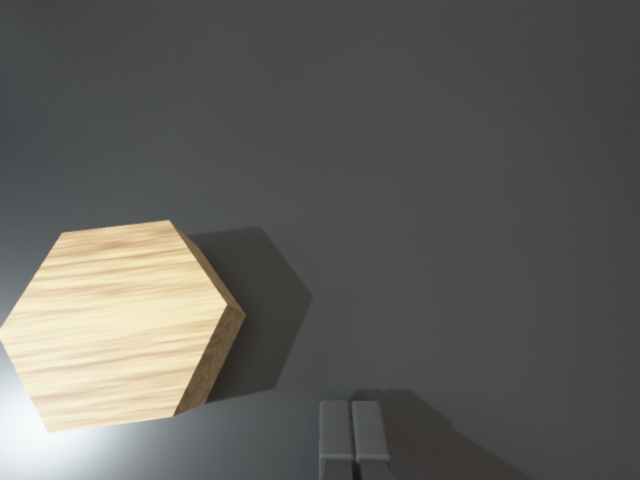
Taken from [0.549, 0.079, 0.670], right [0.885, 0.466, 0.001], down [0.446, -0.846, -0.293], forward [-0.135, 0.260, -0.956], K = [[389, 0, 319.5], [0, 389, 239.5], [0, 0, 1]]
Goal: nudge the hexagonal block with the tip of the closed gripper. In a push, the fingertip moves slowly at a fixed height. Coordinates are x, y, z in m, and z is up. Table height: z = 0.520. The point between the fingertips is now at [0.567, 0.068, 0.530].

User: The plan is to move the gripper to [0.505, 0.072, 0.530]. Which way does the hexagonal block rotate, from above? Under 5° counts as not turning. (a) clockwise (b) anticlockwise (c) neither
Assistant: b

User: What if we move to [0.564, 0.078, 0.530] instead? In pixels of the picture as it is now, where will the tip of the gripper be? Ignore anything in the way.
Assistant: [355, 382]

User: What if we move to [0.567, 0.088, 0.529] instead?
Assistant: [375, 360]
